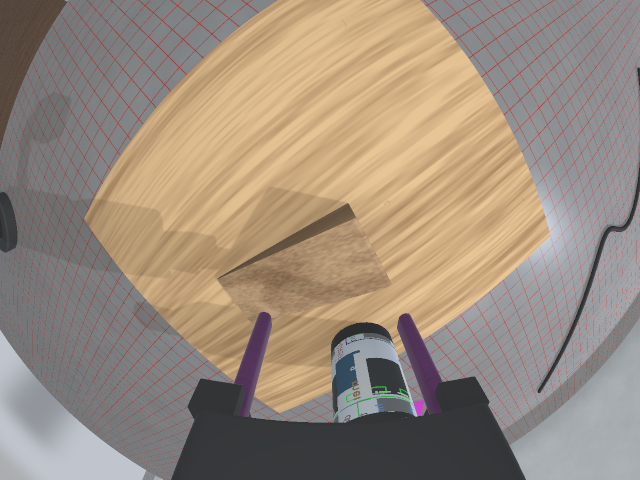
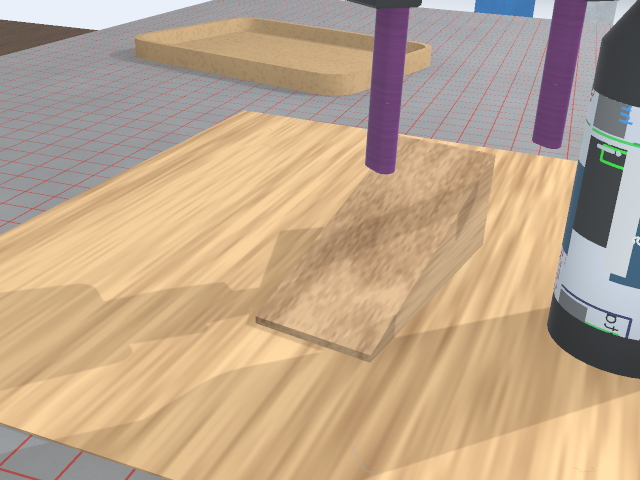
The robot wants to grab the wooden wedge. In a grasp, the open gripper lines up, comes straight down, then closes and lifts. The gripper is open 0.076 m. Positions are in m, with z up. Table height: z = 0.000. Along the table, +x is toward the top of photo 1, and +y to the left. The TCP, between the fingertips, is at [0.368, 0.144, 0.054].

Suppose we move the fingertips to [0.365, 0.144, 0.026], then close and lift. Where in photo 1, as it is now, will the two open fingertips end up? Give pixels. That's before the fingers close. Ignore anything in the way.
[279, 301] and [387, 302]

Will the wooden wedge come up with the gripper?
No.

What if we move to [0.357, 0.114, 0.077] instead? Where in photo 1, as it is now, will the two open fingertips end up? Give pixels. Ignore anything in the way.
[321, 363] and [450, 355]

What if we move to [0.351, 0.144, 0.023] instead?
[281, 315] and [383, 316]

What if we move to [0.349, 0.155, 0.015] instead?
[268, 310] and [367, 313]
